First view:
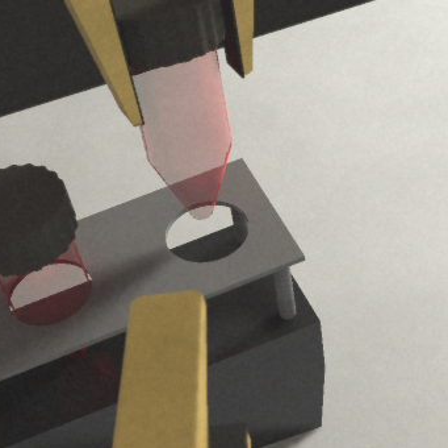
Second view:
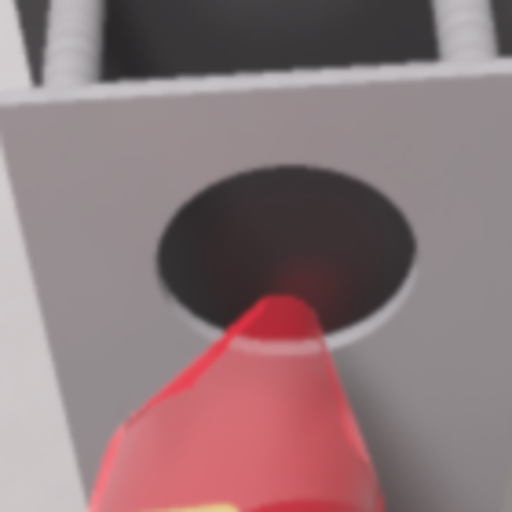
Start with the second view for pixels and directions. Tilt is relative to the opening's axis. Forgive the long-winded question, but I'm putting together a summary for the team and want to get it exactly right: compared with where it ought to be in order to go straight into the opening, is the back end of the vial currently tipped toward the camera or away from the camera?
Toward

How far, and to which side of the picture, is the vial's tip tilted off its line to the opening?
11° to the right

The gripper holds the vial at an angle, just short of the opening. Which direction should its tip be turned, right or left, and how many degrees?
Left, 11 degrees

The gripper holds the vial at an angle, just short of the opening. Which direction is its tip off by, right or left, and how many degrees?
Right, 11 degrees
